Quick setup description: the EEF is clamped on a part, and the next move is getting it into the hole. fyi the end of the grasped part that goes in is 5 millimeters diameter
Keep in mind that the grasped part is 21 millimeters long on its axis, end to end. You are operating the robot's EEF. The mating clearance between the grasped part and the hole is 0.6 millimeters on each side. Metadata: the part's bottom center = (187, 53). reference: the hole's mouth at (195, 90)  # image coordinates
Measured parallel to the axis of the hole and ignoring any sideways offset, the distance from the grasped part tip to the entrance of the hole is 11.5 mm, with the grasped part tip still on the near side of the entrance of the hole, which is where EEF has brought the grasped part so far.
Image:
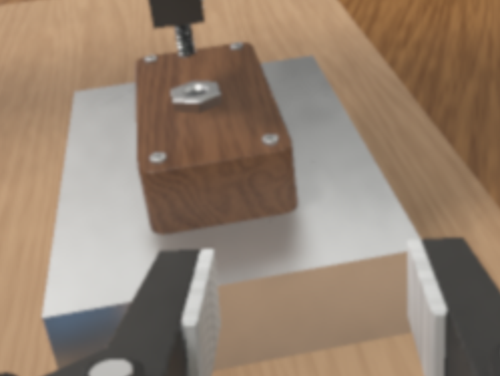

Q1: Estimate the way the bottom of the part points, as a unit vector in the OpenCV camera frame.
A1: [0.08, 0.80, 0.60]

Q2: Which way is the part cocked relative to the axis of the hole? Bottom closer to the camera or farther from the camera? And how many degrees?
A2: Can't tell exactly from this view: somewhere between 18 degrees closer and 12 degrees farther. I'd look again from closer, or from another side.

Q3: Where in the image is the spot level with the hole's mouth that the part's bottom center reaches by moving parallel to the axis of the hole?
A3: (193, 91)
